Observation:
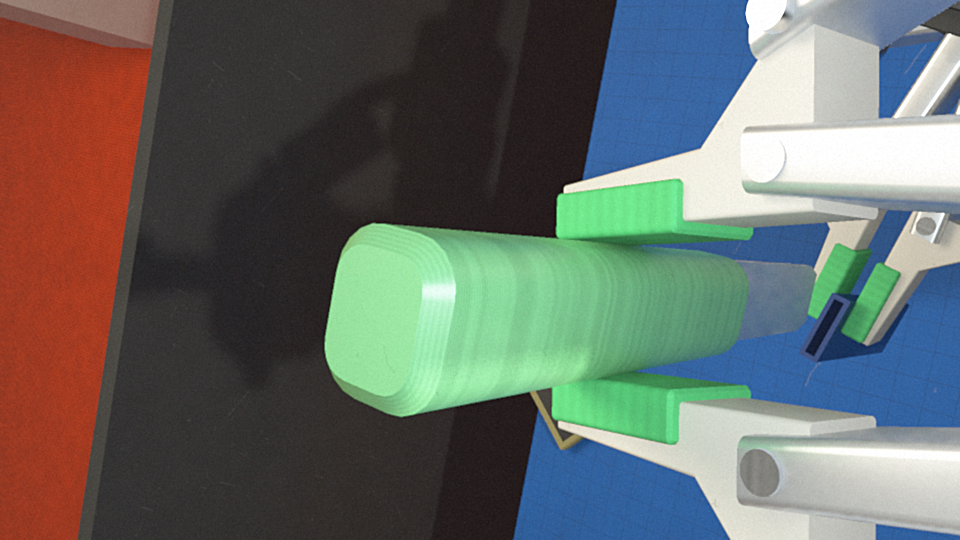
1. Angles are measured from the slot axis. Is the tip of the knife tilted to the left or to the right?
The tip is tilted to the left.
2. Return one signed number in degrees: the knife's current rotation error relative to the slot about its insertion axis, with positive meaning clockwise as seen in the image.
-15
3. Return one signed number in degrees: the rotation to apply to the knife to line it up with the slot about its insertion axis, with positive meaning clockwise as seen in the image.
15
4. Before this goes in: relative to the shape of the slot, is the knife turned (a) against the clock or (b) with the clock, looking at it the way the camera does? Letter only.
a
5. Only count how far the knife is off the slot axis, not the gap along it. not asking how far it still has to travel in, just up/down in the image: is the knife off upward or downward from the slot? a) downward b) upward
b
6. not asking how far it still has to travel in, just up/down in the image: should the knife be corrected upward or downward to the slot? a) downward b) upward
a
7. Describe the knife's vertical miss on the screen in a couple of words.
Too far up
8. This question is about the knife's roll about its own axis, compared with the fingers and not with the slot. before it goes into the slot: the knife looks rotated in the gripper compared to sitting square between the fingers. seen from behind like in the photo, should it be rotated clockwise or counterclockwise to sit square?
counterclockwise
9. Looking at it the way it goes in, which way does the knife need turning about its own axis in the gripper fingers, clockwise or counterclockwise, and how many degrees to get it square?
13° counterclockwise
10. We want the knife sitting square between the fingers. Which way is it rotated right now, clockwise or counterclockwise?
Right now it's rotated clockwise, by 13°.
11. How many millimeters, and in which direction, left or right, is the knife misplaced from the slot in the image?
4.0 mm, right
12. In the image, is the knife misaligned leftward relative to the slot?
No
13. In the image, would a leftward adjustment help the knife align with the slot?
Yes
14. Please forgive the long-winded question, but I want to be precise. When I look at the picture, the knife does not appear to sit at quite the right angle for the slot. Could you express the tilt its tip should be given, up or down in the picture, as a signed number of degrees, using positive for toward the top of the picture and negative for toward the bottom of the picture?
-2°
